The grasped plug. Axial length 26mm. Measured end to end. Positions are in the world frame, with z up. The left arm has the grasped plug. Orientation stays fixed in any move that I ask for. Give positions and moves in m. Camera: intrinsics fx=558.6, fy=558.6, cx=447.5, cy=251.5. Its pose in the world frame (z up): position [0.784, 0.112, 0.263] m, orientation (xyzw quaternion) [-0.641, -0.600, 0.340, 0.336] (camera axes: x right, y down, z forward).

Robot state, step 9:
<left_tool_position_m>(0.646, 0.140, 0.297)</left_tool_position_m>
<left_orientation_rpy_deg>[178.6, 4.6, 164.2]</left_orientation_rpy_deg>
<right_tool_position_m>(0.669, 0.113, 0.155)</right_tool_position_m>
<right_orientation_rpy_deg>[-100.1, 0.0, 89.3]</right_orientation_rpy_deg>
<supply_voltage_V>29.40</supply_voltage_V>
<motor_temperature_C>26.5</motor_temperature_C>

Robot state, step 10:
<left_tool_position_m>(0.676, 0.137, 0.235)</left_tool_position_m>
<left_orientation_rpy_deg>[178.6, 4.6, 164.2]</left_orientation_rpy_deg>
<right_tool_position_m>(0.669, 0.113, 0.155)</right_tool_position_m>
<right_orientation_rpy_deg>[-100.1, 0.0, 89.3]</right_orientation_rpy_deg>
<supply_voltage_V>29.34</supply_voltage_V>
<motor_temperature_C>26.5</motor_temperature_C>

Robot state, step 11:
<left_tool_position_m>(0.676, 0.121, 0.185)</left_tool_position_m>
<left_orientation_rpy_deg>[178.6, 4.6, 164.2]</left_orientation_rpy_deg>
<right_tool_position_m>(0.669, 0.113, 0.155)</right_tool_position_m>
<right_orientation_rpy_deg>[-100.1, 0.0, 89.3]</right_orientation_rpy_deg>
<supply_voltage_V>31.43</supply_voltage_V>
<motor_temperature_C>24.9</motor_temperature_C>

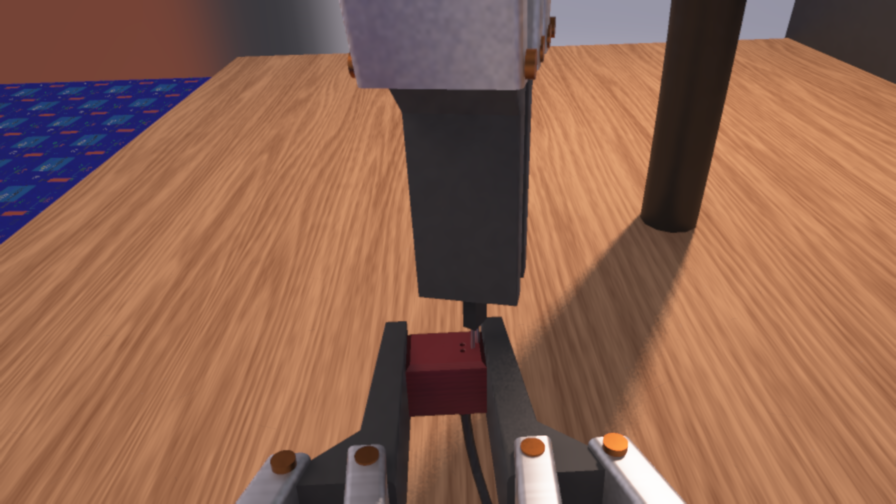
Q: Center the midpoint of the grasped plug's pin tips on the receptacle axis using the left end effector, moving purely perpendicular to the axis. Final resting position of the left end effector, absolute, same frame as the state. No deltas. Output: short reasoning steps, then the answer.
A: Now at (0.676, 0.121, 0.185)
Move by (0.000, -0.003, 0.000)
x: 0.676 + 0.000 = 0.676
y: 0.121 - 0.003 = 0.118
z: 0.185 + 0.000 = 0.185
So: (0.676, 0.118, 0.185)
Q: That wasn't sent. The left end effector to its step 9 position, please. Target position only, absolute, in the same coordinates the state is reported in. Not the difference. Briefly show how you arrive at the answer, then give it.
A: Now at (0.676, 0.121, 0.185)
Move by (-0.030, 0.019, 0.112)
x: 0.676 - 0.030 = 0.646
y: 0.121 + 0.019 = 0.140
z: 0.185 + 0.112 = 0.297
So: (0.646, 0.140, 0.297)
